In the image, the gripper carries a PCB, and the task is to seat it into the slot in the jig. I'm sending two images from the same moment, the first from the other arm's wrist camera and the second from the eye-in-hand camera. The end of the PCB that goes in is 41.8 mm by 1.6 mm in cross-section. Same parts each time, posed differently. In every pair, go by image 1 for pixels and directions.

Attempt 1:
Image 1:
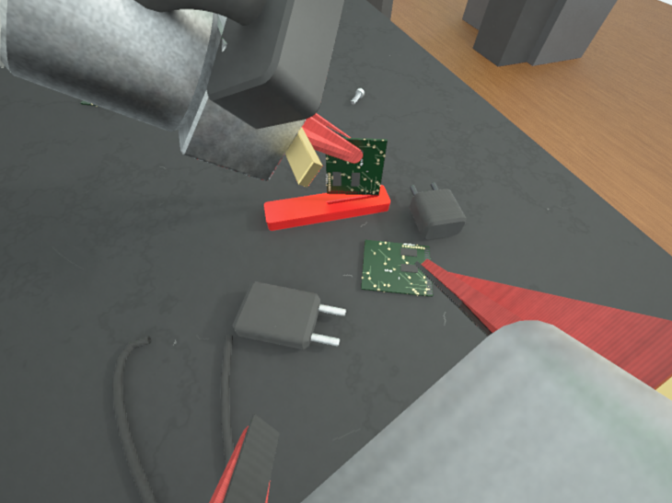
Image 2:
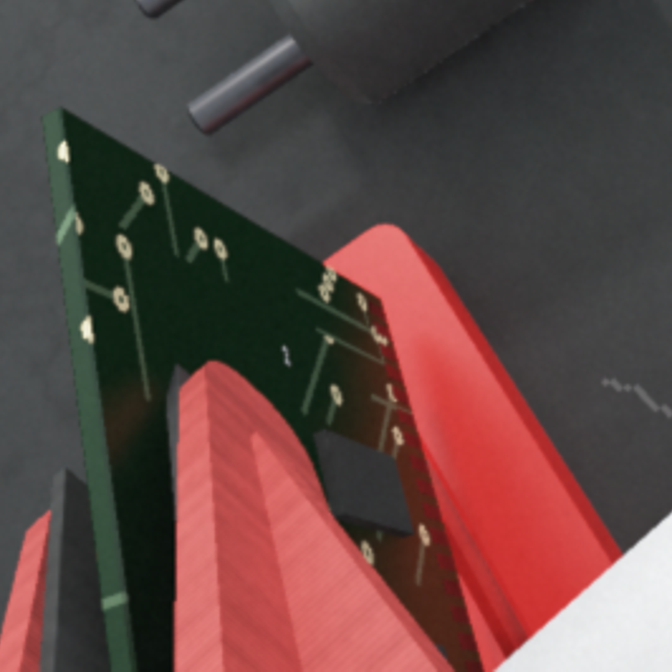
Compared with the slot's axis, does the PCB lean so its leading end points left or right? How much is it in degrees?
1° right
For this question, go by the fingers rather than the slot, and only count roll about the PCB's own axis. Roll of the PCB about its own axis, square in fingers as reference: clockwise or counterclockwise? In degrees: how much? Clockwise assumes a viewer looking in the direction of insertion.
22° clockwise
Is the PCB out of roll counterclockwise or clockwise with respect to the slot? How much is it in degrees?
15° clockwise
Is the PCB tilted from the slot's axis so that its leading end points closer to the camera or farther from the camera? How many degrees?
4° closer
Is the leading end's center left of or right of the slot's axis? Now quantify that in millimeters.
0.2 mm left

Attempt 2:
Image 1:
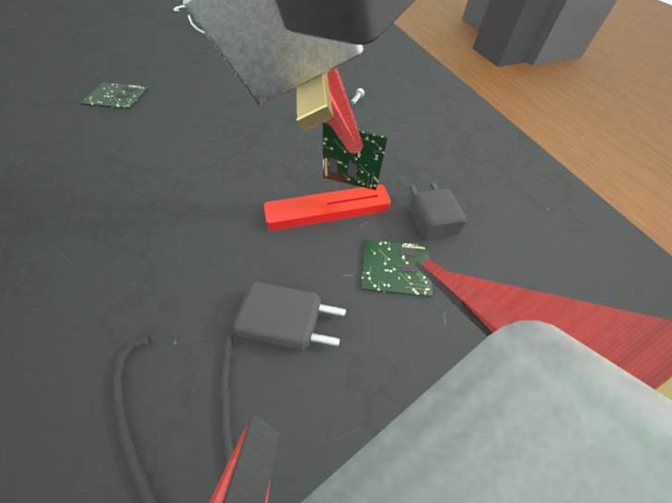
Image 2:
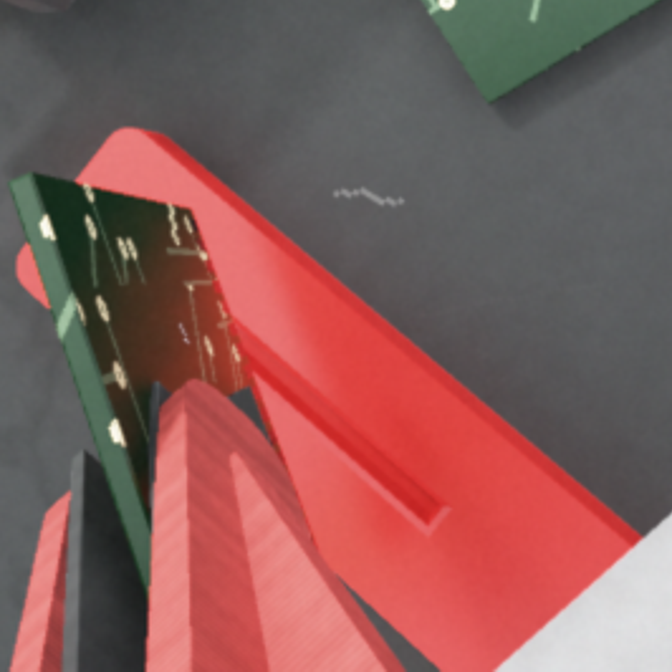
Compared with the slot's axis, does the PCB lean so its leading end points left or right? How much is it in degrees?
1° left
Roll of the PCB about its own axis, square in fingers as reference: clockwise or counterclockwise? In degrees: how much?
21° clockwise
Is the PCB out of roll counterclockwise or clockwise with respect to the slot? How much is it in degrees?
29° clockwise
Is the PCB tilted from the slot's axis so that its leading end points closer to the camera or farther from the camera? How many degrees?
4° farther
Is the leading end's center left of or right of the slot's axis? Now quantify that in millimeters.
3.4 mm left

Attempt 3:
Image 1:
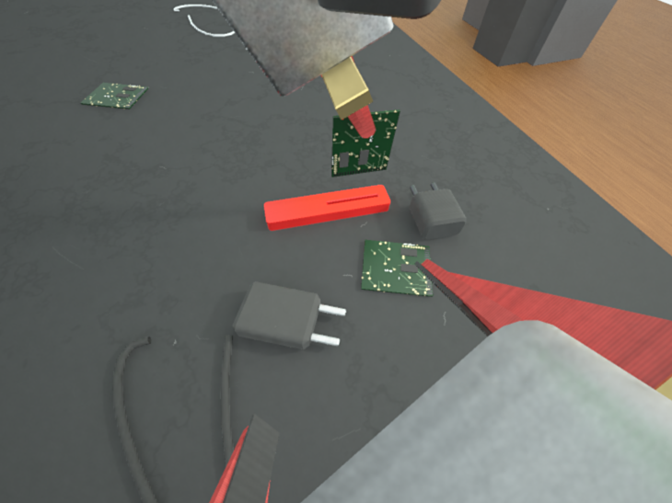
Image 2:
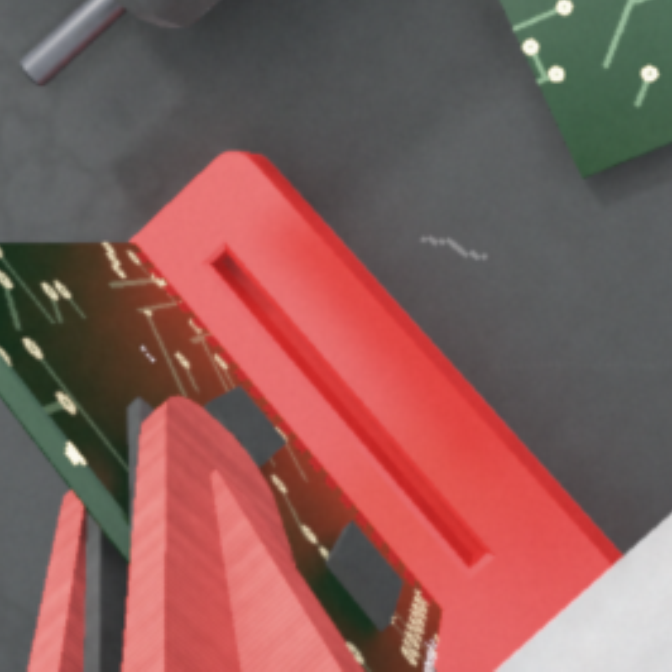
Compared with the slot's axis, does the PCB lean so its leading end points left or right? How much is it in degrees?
1° left
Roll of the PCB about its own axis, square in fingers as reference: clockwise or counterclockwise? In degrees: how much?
0°
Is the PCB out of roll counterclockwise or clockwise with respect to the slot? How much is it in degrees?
0°
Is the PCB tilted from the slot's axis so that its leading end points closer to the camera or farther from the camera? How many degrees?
4° farther
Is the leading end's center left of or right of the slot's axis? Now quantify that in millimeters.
3.0 mm right

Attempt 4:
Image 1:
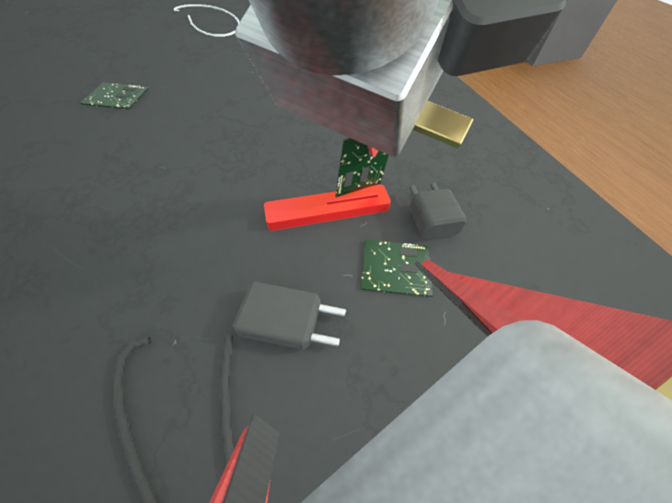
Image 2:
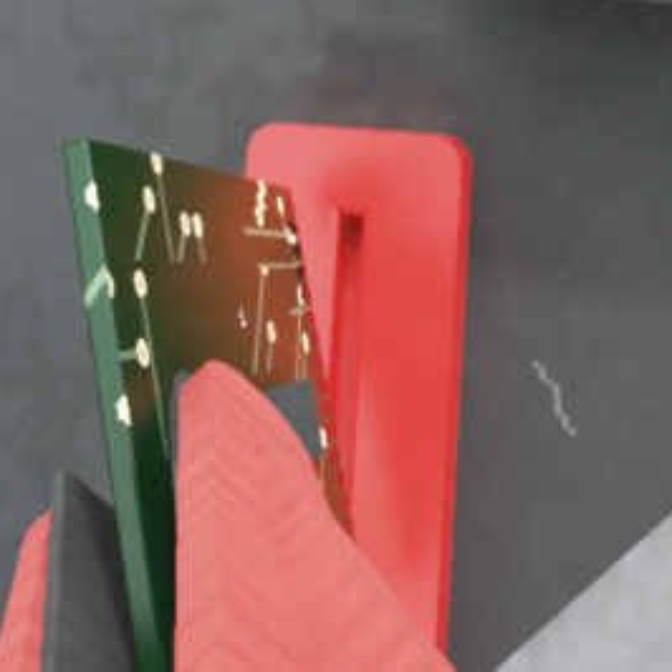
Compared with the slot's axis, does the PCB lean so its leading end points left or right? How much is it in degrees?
5° left
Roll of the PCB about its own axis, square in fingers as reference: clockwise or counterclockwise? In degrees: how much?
31° clockwise
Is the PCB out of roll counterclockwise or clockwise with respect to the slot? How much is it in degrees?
16° counterclockwise
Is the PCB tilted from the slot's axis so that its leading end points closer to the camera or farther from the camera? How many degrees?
3° closer
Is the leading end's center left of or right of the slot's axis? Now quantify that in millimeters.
3.8 mm right
